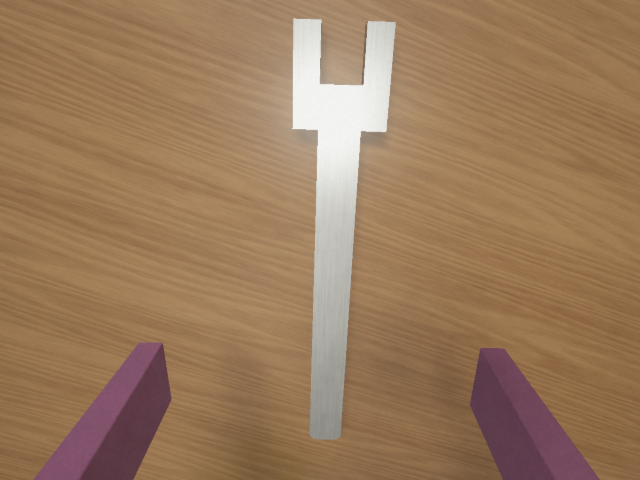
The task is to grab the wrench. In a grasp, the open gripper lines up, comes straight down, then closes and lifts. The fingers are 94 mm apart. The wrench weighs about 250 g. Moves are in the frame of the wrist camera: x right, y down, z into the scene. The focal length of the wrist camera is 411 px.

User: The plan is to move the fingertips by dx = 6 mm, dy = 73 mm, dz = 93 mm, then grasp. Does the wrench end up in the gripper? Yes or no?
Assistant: No

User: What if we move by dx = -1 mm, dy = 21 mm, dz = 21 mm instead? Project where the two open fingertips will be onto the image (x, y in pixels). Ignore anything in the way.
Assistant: [186, 412] and [449, 417]

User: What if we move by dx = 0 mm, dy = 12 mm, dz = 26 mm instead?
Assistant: [193, 381] and [448, 385]
